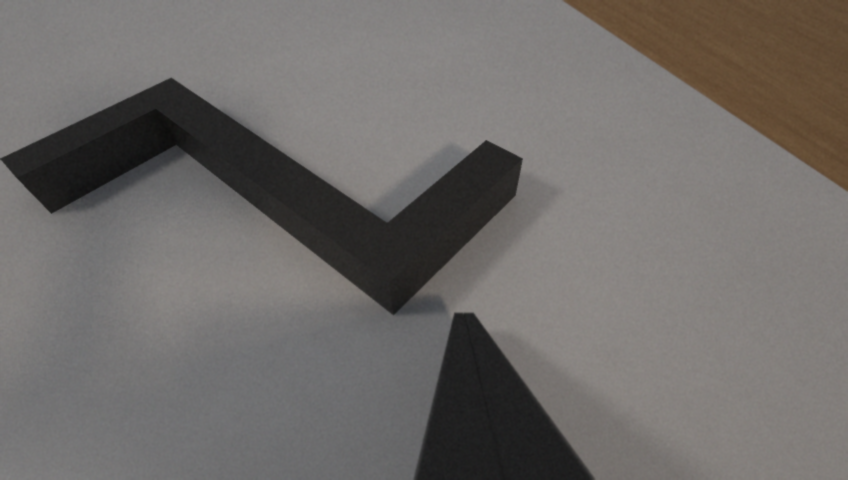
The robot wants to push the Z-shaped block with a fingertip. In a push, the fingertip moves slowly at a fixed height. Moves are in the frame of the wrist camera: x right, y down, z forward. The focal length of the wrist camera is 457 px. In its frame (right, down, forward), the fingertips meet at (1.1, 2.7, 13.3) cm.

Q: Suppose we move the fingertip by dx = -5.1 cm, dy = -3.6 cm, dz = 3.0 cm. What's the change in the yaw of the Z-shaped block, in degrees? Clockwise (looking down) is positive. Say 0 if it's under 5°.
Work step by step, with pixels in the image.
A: The push goes from (463, 331) to (313, 213).
In the image, it goes mostly left.
The center of mass is at (264, 177). Projected to the push's height, it's at (266, 182).
The push's line passes through the center of mass.
Pushing left, through the center of mass, slides it with almost no turn.
Answer: 0

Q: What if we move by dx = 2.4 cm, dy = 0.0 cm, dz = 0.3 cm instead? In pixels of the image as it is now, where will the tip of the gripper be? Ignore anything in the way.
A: (542, 329)

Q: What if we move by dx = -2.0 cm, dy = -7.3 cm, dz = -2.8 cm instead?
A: (386, 39)
